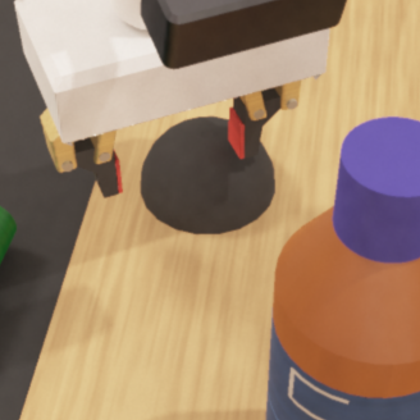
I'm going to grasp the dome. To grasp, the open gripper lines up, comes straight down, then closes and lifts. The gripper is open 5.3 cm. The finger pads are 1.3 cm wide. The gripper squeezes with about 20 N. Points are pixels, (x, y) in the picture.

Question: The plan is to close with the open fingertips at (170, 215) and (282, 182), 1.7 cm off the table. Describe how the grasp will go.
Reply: It slips out as the fingers close.
